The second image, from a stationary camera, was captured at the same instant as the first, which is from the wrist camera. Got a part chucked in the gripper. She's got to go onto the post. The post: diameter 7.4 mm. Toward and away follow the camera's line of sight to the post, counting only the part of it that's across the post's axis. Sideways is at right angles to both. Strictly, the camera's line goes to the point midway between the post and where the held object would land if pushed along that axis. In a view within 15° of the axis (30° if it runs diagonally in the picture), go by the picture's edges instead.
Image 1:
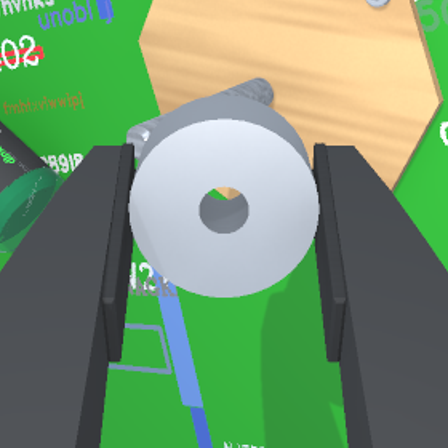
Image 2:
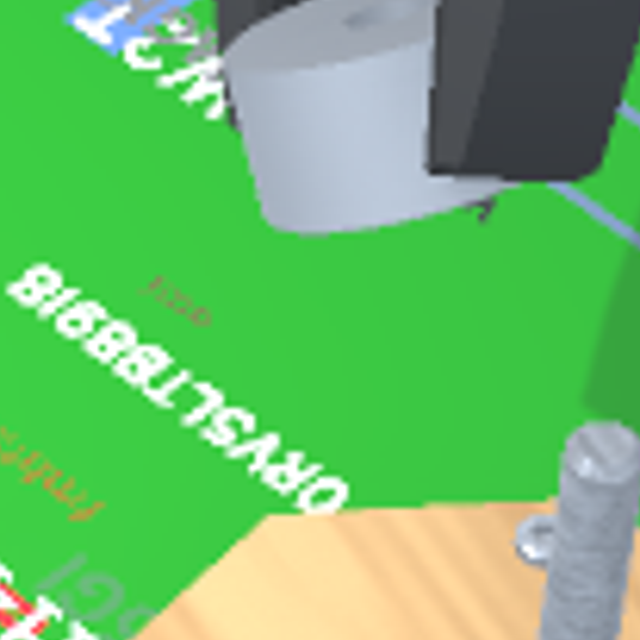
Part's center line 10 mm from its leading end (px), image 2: (401, 65)
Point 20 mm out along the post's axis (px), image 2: (631, 278)
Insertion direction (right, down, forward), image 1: [0.57, -0.20, 0.80]
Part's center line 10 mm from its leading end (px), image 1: (224, 199)
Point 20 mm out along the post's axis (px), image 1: (67, 174)
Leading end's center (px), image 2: (429, 172)
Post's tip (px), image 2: (607, 443)
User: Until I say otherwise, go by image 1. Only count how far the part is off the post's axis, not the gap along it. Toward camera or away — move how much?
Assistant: 25.2 mm away from the camera.
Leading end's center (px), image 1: (224, 178)
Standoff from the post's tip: 9.9 mm
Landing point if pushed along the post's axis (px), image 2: (420, 253)
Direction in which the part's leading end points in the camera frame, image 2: [0.28, 0.88, 0.39]
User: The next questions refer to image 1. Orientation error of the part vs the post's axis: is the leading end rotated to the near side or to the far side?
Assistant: Far side
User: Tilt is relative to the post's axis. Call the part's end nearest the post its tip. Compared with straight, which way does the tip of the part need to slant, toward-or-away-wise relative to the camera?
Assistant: Toward the camera
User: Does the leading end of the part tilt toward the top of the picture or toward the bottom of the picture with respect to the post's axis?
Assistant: Up
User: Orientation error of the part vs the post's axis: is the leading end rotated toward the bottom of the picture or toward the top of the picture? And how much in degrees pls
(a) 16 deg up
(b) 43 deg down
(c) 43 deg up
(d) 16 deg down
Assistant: a
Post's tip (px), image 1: (136, 144)
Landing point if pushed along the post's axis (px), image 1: (254, 162)
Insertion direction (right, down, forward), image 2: [-0.01, 0.58, 0.81]
